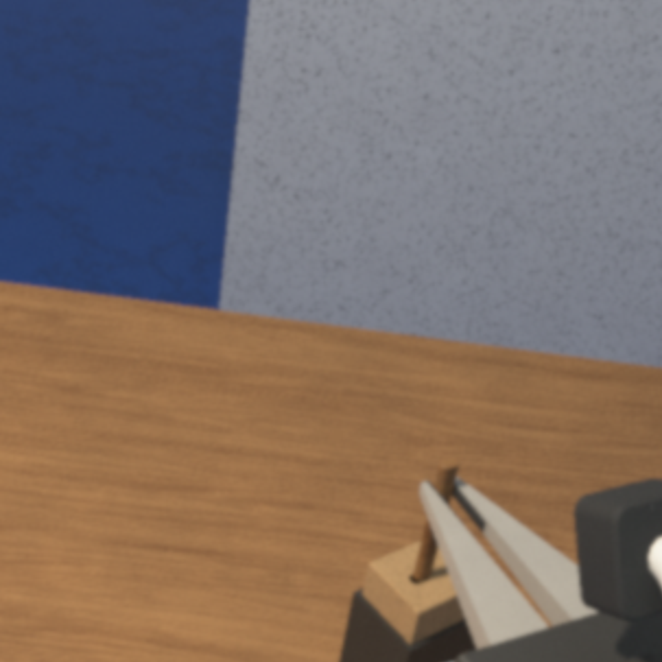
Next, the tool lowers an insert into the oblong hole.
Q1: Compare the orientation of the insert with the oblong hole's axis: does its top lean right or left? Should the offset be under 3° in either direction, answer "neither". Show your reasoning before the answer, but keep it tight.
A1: Tip at (422, 575)
50 mm back along its center line: (442, 493)
If it were straight, that would be at (442, 493)
The difference has a component of 0.0 px left
At about 2.34 px/mm, that's 0.0 / 2.34 = 0.0 mm
Its top leans asin(0.0 / 50) = 0° that way
=> neither
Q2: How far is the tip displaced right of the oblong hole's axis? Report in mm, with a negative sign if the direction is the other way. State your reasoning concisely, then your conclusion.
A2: Tip at (422, 575), oblong hole at (419, 577)
Gap along the axis ≈ 1.2 mm
Pushed straight in, it lands at (421, 577)
Its miss has a component of 2.0 px right
Scale that way ≈ 2.21 px/mm
Offset = 2.0 / 2.21 = 0.9 mm
=> +0.9
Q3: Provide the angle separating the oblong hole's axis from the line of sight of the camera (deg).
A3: 47°
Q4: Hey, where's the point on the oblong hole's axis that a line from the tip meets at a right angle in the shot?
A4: (419, 575)
